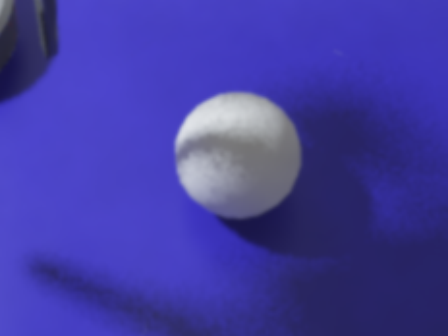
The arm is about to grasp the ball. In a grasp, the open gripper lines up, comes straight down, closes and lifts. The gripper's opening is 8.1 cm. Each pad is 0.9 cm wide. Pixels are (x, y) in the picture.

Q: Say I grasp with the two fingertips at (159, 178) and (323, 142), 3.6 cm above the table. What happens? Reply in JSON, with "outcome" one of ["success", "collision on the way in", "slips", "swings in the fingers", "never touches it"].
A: {"outcome": "success"}
